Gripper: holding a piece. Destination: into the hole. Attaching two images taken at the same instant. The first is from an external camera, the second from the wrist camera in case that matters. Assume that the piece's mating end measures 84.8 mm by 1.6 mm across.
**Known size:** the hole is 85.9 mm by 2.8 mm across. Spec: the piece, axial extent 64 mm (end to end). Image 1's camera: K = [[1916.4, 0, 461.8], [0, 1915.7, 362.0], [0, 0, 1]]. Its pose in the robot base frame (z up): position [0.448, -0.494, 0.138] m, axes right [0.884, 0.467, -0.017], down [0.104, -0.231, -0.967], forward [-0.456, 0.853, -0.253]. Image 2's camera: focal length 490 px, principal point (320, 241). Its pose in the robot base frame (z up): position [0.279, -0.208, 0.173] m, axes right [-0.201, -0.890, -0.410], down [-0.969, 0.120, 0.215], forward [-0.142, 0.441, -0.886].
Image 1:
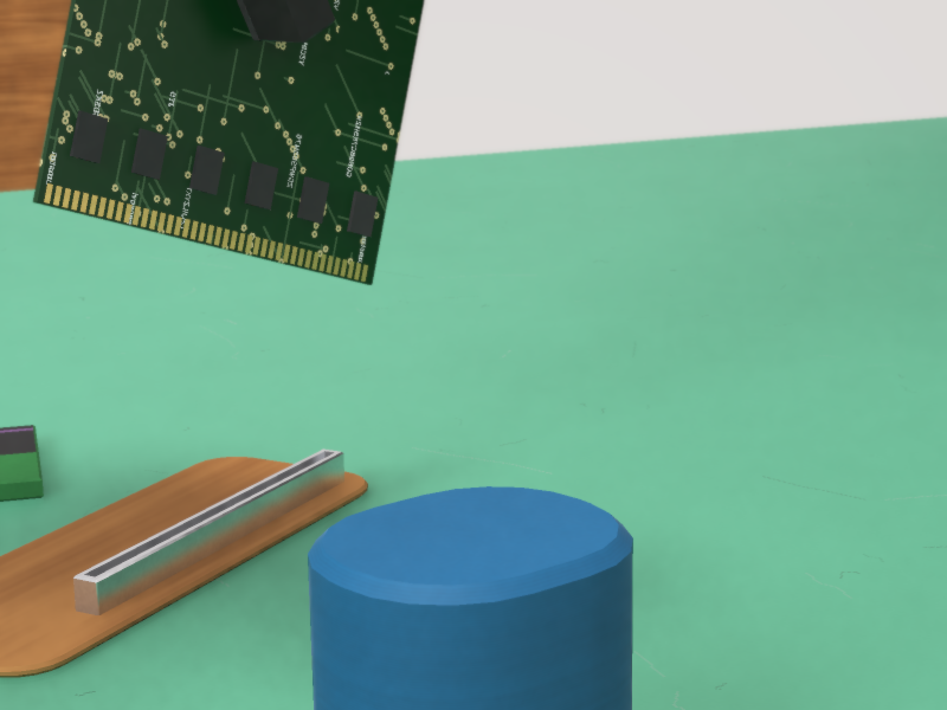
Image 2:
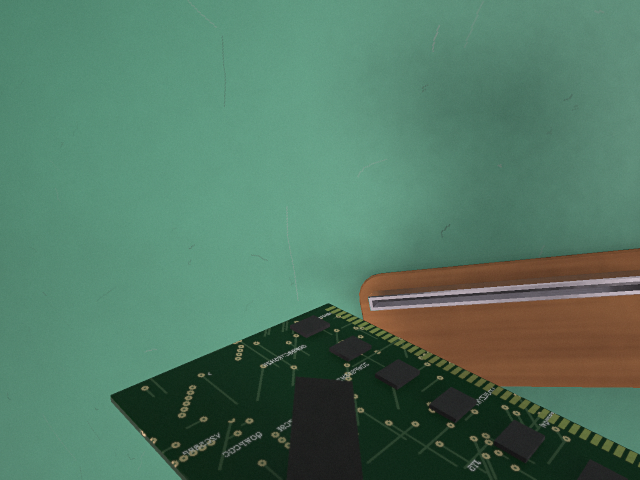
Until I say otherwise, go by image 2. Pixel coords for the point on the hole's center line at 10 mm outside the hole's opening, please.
(490, 305)
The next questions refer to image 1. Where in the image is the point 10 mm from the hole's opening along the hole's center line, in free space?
(218, 461)
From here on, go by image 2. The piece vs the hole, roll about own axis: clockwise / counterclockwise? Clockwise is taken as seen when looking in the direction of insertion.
Clockwise
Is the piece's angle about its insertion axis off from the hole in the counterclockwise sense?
No.
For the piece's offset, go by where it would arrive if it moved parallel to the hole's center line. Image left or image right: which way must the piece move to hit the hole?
Image right
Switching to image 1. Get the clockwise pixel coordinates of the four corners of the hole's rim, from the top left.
(86, 573), (322, 452), (333, 453), (98, 575)
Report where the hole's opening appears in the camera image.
(220, 508)
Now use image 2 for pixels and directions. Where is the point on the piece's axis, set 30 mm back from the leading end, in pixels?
(381, 428)
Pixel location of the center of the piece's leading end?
(459, 369)
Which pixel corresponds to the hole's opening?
(493, 295)
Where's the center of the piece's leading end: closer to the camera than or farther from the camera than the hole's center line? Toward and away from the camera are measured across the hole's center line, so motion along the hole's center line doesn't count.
Farther
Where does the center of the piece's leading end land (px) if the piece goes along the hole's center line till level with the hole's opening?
(485, 296)
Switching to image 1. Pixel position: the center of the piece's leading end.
(215, 247)
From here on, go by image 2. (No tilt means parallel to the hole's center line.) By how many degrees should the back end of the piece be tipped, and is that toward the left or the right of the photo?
19.1°, toward the right.
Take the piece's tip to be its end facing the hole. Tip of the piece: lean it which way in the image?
Left
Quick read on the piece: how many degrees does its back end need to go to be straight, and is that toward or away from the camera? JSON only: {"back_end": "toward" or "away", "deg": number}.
{"back_end": "toward", "deg": 6.4}
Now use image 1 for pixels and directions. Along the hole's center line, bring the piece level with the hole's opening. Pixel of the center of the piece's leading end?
(228, 504)
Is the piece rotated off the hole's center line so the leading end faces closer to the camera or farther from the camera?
Closer
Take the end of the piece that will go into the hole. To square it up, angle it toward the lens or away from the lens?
Away from the lens
